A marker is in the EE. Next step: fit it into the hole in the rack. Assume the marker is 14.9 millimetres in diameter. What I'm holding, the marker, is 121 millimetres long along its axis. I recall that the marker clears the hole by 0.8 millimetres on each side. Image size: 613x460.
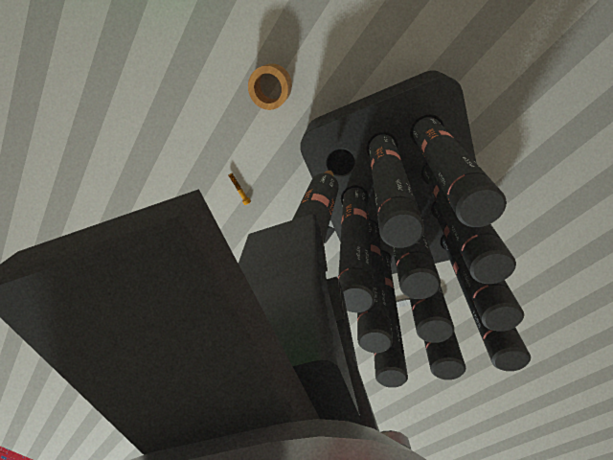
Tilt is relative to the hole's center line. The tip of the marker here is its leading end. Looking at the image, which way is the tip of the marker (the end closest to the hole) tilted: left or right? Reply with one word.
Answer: right
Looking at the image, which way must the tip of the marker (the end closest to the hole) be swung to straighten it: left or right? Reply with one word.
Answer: left
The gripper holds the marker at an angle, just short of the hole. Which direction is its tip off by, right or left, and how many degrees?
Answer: Right, 4 degrees
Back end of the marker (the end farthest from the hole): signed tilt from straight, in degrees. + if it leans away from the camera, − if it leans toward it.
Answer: -2°
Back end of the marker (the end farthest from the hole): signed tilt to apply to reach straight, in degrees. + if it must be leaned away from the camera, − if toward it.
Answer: 2°
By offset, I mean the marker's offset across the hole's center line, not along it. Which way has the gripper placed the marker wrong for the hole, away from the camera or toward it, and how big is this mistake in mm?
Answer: Away from the camera, 2.4 mm.
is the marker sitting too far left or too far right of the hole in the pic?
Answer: too far left
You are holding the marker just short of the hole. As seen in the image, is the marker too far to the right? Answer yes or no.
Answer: No
